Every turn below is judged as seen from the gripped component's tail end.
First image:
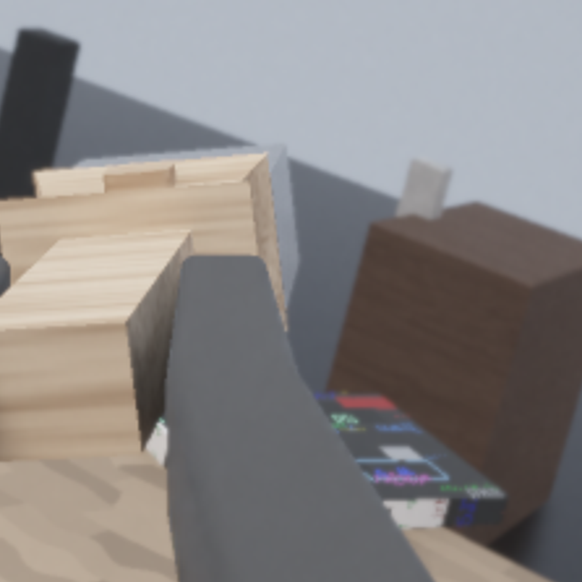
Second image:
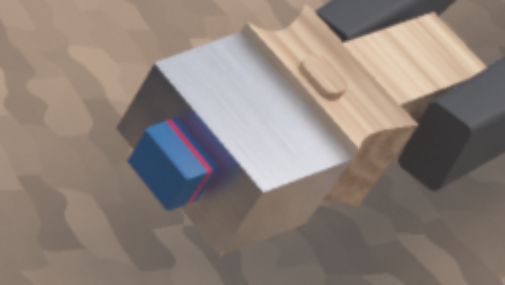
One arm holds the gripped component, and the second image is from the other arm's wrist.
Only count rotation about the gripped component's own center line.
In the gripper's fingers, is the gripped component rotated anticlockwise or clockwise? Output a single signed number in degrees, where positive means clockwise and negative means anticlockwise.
-6
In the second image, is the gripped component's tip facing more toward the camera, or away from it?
Toward
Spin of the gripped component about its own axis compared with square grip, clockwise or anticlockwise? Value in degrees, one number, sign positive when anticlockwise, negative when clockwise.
6
